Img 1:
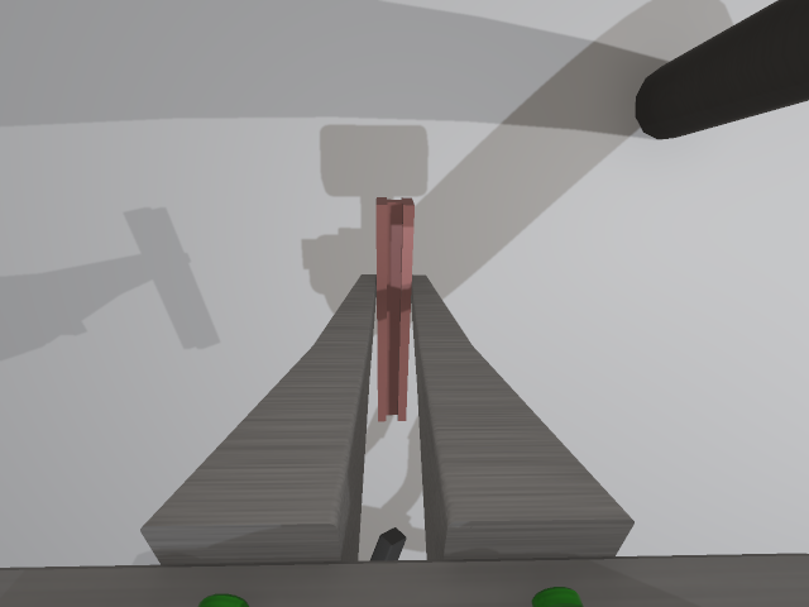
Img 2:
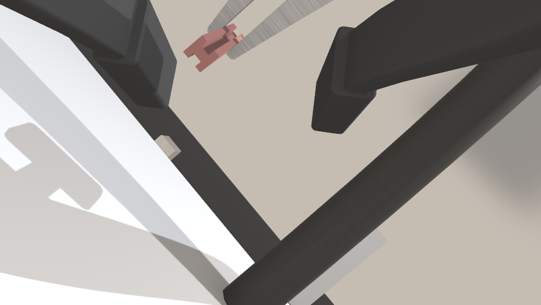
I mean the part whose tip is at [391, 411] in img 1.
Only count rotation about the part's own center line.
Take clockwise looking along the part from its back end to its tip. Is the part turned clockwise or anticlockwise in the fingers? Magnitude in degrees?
2° anticlockwise
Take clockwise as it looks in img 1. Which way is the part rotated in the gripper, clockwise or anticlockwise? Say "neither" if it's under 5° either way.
neither
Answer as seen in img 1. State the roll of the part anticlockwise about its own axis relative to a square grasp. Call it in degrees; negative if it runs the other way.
2
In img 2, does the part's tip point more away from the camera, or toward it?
Toward
